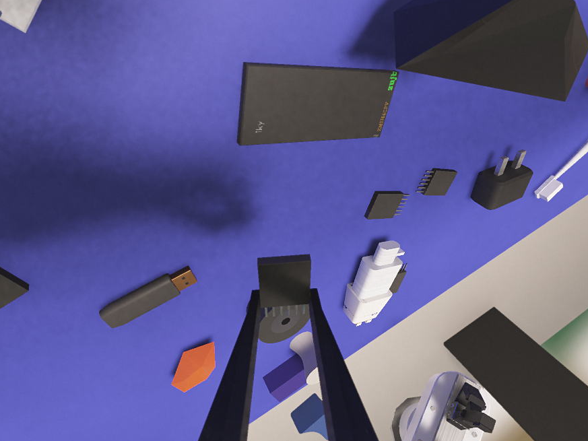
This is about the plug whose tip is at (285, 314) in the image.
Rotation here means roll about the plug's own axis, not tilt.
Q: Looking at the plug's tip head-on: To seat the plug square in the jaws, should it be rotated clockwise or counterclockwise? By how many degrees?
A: 4° counterclockwise
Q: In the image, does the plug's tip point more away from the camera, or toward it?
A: Away
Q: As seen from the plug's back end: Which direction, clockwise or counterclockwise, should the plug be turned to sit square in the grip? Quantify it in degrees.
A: 4° clockwise
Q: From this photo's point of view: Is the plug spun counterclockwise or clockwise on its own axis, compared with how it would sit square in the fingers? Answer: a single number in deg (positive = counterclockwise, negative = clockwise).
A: +4
